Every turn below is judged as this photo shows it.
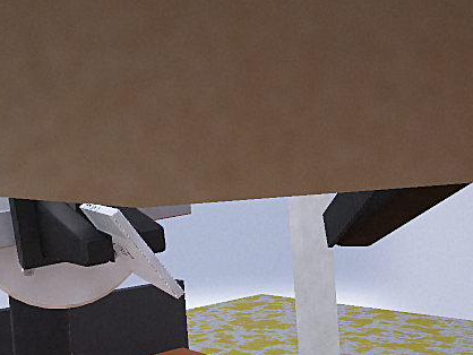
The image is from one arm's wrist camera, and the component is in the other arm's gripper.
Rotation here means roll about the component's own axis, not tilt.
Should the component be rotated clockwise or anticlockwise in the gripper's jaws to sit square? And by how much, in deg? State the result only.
31° clockwise
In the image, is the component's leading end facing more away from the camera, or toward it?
Toward
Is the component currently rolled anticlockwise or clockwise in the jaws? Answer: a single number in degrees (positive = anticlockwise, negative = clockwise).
31
